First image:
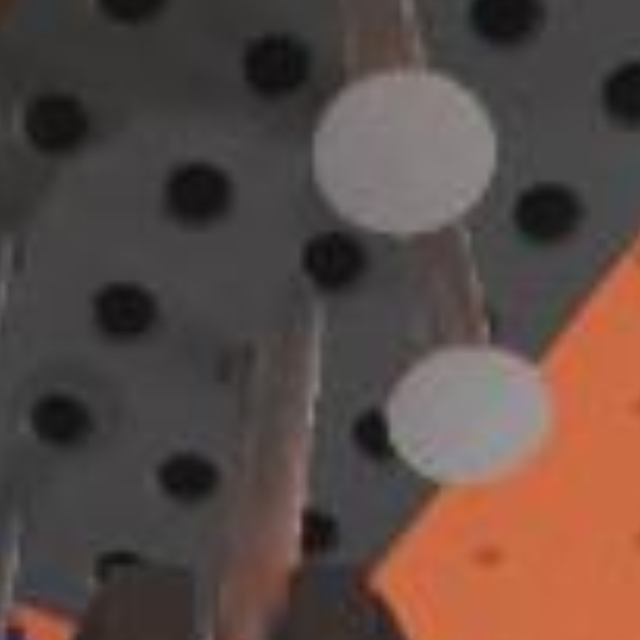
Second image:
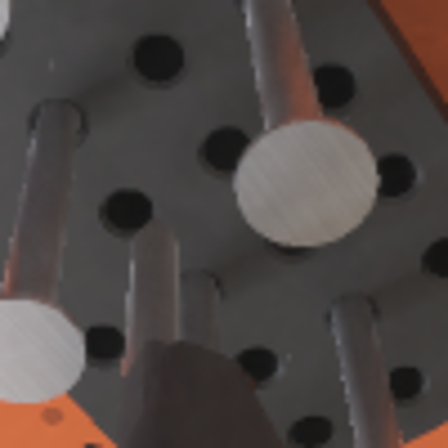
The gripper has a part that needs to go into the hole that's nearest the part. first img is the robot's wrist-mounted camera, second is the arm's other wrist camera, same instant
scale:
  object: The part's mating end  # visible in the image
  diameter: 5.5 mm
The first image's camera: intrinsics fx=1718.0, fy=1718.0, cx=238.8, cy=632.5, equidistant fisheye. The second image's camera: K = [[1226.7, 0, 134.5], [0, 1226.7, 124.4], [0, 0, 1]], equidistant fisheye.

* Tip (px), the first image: (300,267)
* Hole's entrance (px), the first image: (332,264)
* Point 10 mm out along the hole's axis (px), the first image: (336,315)
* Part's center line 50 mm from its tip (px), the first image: (252,624)
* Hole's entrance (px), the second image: (129,213)
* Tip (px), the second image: (156,218)
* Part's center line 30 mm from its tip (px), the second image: (152,335)
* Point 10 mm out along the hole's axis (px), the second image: (127,254)
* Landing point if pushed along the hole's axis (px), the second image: (156,200)
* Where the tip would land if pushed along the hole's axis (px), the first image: (299,244)
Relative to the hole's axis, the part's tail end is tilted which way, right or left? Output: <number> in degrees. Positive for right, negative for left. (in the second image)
-1
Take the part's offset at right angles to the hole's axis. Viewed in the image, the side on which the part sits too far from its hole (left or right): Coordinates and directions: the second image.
Right
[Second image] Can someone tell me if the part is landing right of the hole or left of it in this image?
It's landing right of it.
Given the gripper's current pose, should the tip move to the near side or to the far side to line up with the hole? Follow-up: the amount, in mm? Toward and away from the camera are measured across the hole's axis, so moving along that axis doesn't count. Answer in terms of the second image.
Far side, 2 mm
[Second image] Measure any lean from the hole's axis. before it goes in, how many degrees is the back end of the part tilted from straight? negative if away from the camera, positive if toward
+7°
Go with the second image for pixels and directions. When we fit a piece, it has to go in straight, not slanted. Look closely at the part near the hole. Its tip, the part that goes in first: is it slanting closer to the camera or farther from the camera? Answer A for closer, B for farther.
B
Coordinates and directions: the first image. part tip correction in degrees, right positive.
-6
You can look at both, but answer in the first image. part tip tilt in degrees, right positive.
6
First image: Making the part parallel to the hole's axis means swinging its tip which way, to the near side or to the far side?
Far side
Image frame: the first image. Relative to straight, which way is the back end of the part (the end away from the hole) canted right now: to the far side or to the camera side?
Far side
